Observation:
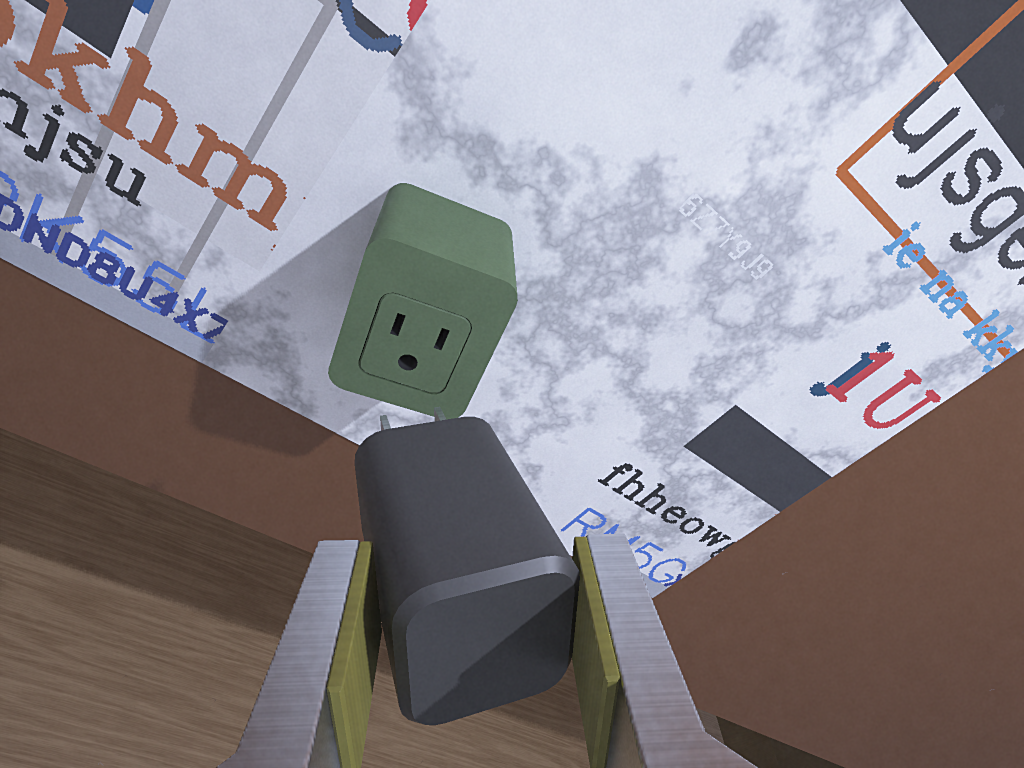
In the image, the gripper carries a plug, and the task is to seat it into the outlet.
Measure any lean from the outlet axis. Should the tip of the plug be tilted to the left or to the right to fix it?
The tip should be tilted to the right.
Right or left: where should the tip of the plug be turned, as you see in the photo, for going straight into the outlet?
right
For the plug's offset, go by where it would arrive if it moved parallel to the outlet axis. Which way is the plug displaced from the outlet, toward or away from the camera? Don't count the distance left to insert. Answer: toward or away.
away
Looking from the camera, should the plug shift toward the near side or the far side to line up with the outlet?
Near side
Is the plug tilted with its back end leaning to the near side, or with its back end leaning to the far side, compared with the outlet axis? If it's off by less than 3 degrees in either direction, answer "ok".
Near side
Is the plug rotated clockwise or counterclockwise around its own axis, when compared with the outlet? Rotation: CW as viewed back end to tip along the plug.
Counterclockwise
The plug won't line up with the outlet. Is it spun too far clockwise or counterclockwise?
It's spun 20° too far counterclockwise.
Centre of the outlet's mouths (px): (414, 346)
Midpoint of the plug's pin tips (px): (411, 440)
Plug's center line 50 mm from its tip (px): (470, 590)
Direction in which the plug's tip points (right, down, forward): [-0.34, -0.43, 0.84]
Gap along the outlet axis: 35 mm
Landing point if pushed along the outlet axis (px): (423, 359)
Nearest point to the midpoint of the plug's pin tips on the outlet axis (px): (400, 426)
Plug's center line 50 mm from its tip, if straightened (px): (383, 629)
